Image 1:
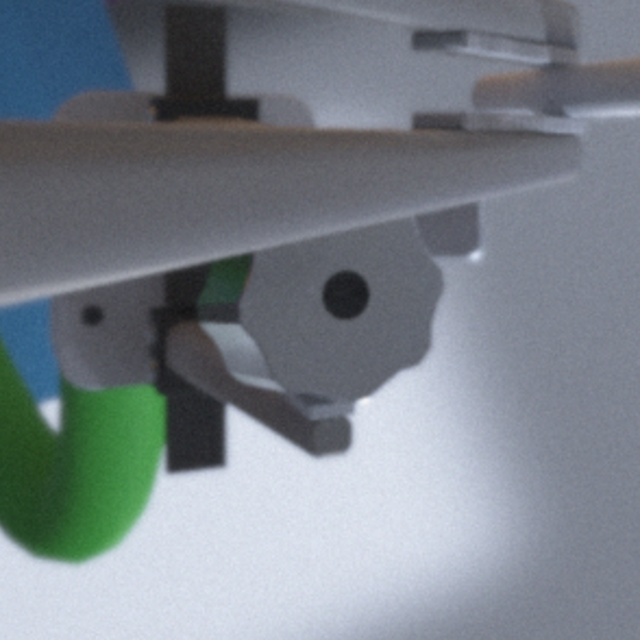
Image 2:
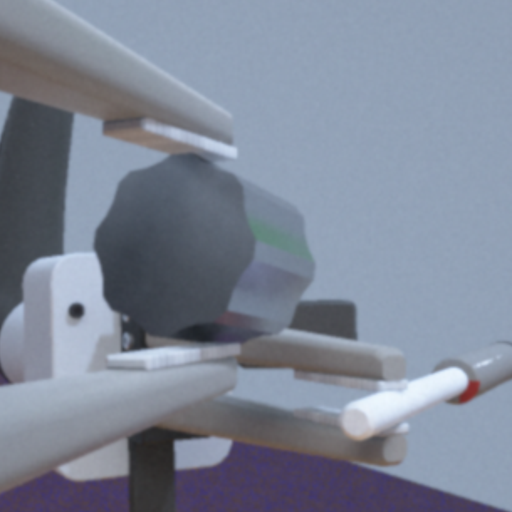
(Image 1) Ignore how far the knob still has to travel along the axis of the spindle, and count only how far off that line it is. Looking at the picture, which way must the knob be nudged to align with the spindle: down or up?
Up
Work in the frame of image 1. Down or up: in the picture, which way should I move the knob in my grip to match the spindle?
up
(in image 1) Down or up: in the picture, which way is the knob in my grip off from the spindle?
down
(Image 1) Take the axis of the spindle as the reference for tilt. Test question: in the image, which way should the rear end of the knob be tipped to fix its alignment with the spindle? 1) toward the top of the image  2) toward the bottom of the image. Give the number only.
1
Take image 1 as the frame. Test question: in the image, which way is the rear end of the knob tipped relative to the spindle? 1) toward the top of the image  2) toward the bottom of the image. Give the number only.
2
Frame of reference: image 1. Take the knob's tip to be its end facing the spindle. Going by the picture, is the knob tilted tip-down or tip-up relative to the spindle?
tip-up
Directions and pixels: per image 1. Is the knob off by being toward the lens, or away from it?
Toward the lens, 17 mm.
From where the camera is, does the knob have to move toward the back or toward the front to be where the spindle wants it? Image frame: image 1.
back
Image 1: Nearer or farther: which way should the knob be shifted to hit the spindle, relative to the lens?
Farther
